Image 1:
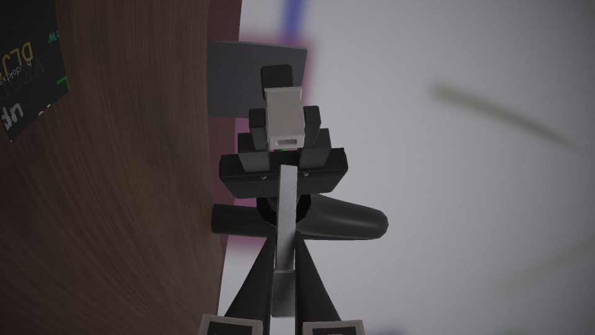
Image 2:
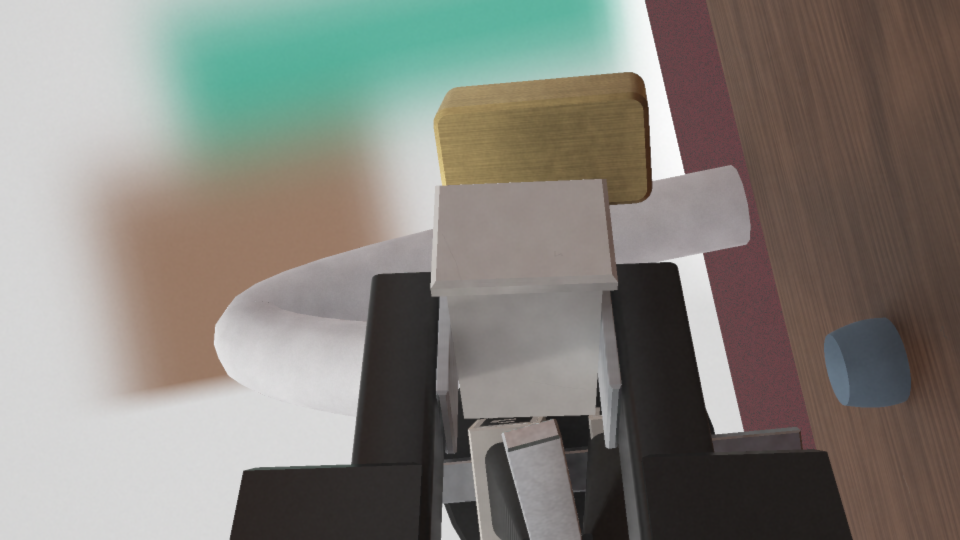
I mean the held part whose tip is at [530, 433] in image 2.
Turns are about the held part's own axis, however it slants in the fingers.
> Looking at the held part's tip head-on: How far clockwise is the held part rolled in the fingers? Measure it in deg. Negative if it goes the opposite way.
-12
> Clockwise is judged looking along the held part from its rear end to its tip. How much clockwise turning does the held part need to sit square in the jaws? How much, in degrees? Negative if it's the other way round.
-12
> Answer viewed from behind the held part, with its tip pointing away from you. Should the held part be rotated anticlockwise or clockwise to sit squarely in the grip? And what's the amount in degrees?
Anticlockwise, 12°
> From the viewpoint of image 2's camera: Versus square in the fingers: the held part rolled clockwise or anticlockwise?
Anticlockwise
